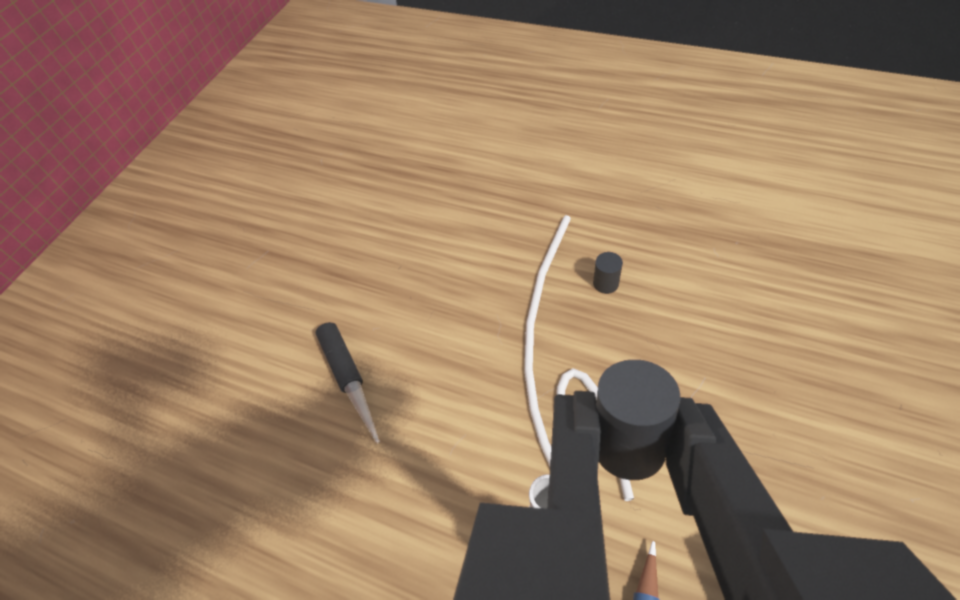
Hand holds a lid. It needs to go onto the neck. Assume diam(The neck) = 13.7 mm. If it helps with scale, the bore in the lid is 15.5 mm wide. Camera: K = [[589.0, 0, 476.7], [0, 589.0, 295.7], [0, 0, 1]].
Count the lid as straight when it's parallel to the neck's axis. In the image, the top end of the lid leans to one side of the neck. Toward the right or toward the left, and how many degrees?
Toward the left, 3.0°

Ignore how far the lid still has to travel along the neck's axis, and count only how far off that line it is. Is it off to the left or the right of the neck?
right

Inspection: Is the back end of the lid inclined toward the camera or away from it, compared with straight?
The back end is inclined 9.9° away from the camera.

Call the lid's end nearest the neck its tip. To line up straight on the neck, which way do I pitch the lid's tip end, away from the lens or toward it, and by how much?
Away from the lens, 9.9°

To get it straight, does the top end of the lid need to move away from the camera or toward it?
Toward
